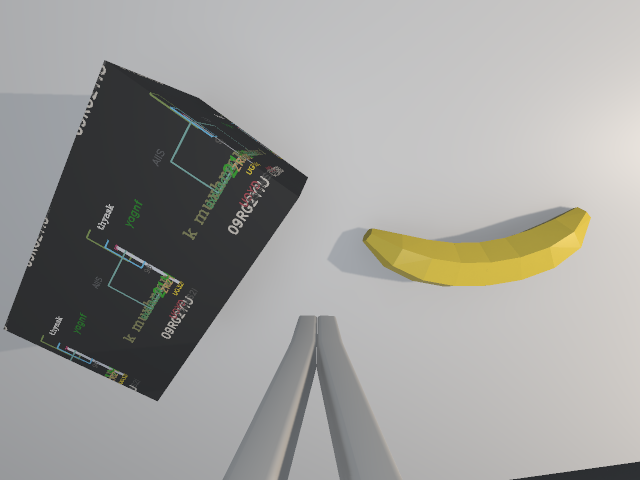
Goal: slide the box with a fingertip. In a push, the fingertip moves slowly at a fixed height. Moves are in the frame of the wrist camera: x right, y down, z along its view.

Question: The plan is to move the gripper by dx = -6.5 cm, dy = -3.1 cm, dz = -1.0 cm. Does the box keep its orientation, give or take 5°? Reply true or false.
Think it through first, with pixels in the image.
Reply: The push goes from (317, 330) to (166, 266).
In the image, it goes mostly left.
The center of mass is at (179, 241). Projected to the push's height, it's at (155, 257).
The push's line passes through the center of mass.
Pushing left, through the center of mass, slides it with almost no turn.
Answer: true
